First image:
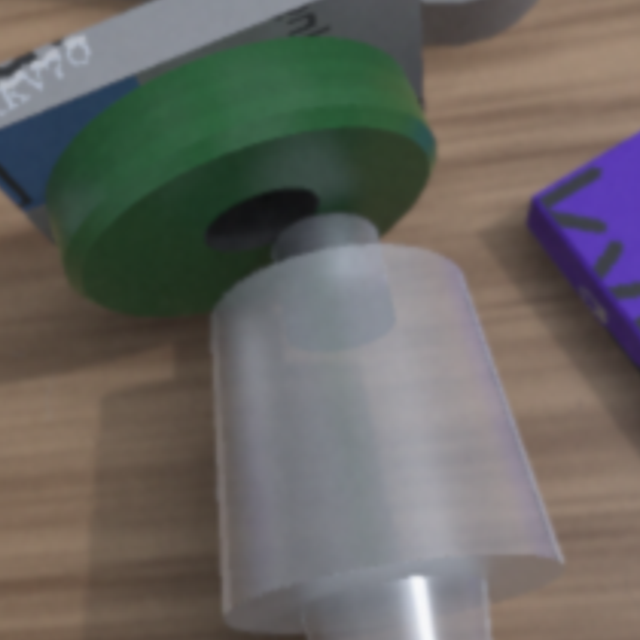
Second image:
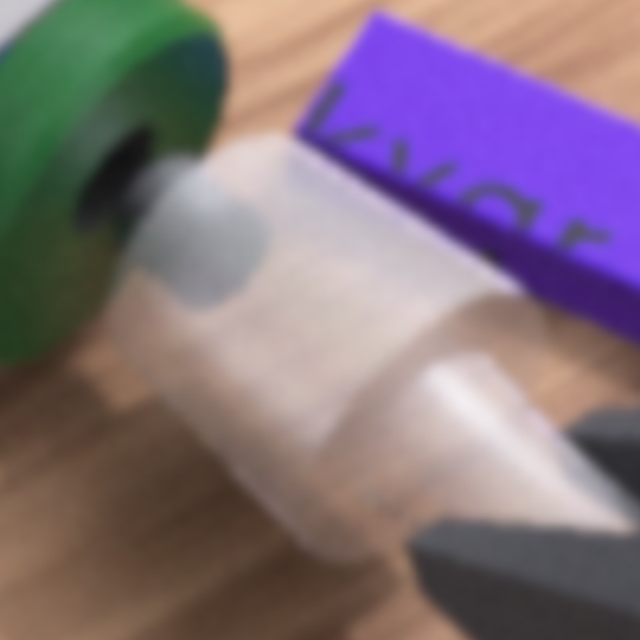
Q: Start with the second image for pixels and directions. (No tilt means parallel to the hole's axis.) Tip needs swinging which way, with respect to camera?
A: Toward the camera.
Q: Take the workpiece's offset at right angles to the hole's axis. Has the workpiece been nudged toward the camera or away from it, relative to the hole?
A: Away from it
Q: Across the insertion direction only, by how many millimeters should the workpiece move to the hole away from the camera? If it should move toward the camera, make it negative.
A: -11.9 mm
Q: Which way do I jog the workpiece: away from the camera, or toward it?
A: toward
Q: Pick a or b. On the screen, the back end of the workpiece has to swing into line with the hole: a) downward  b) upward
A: b
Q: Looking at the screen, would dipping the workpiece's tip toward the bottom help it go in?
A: Yes
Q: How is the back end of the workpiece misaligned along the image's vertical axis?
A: Tilted down
